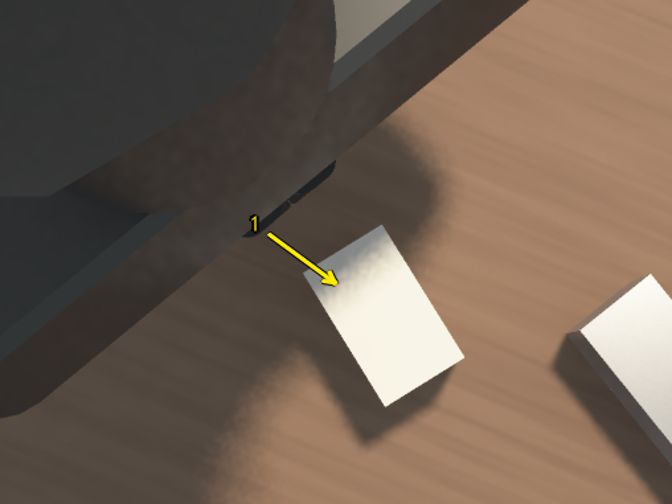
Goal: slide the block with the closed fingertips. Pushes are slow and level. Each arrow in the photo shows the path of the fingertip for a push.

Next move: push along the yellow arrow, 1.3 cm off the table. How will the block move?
It slides along with almost no turn.
